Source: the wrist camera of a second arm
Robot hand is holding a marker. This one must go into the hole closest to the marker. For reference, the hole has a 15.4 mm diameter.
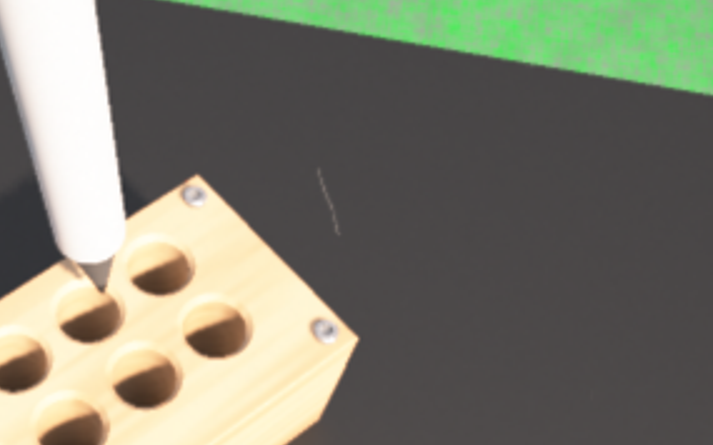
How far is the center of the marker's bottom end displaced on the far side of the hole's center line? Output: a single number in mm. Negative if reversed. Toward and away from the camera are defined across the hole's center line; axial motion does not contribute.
0.4
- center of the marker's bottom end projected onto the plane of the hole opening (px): (102, 309)
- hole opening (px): (87, 311)
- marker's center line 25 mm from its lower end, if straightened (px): (103, 225)
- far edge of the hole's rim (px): (87, 283)
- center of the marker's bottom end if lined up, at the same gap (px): (87, 292)
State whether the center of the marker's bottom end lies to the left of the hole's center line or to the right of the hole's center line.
right
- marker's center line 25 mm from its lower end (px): (91, 237)
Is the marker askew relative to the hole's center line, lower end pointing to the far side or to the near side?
far side
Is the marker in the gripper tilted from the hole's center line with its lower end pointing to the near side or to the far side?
far side
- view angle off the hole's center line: 31°
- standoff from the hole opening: 8.0 mm
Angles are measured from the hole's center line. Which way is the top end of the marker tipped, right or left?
It's tipped left.
